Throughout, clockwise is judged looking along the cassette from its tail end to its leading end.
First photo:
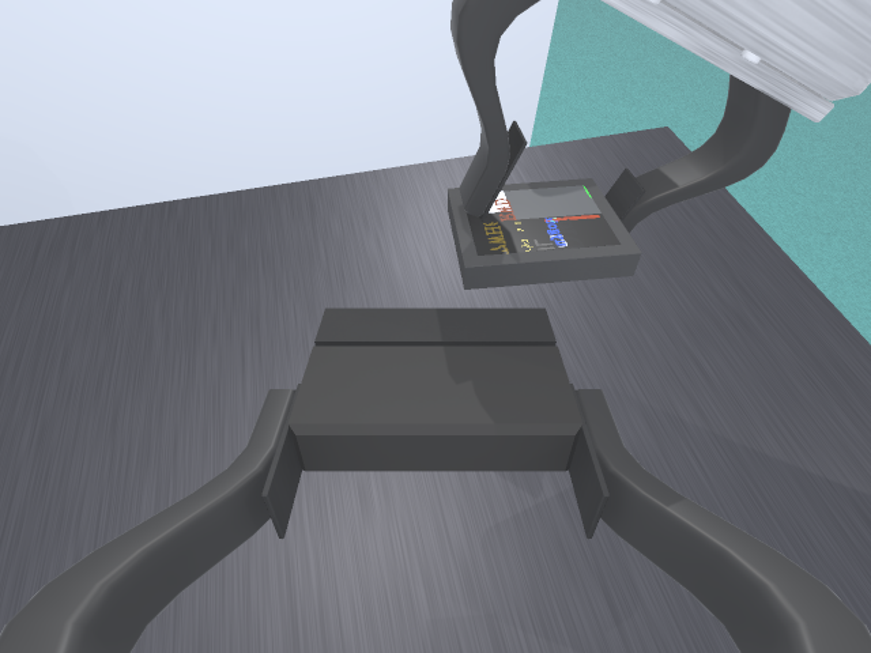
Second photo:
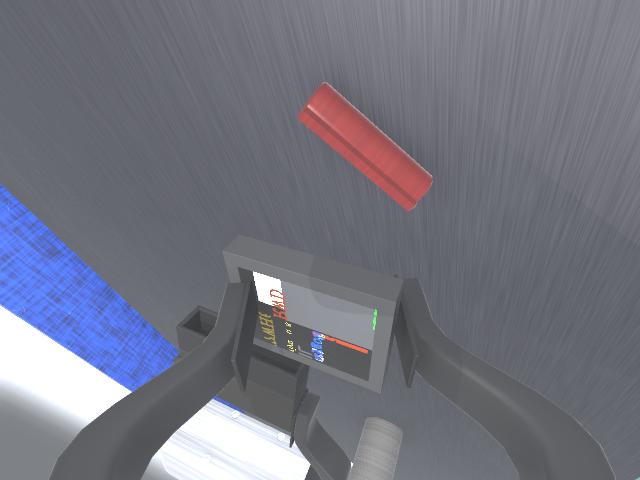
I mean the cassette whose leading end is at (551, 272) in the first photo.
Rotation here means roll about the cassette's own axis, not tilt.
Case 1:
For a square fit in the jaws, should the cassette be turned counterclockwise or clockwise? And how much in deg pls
25° counterclockwise
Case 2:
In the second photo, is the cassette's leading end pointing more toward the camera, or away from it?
away
